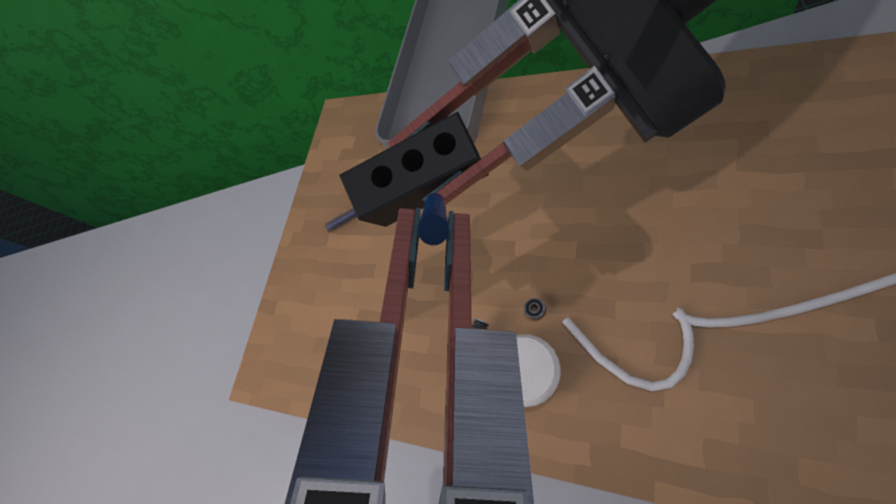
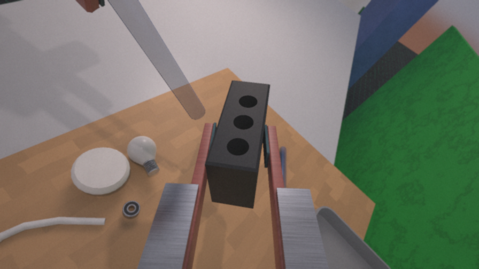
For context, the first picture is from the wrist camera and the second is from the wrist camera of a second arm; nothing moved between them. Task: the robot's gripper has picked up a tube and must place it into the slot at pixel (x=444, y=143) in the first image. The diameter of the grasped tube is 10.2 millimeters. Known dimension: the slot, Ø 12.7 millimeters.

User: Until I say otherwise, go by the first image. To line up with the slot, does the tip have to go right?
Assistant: yes
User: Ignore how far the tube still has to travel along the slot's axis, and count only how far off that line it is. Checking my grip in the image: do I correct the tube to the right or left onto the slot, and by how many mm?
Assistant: Right, 4.0 mm
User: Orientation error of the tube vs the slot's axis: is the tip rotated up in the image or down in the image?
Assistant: up
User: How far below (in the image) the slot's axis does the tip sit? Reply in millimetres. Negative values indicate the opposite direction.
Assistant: 32.4
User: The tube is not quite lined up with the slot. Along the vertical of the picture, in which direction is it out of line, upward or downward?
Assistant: Downward
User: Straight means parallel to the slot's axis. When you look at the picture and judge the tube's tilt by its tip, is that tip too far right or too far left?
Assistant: The tip is too far left.
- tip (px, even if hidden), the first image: (435, 202)
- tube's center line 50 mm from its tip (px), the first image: (434, 214)
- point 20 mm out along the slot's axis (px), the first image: (436, 133)
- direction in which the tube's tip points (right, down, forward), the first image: [-0.02, -0.21, 0.98]
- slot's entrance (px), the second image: (237, 146)
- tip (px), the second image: (198, 114)
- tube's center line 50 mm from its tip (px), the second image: (150, 41)
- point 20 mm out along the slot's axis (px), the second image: (237, 122)
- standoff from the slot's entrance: 4.4 mm
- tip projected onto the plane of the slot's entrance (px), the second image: (199, 119)
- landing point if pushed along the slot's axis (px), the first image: (437, 203)
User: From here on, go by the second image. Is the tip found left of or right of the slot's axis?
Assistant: left
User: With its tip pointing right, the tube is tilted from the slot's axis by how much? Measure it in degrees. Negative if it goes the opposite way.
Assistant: 18
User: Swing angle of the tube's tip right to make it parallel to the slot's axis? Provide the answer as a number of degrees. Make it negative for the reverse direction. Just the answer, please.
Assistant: -18
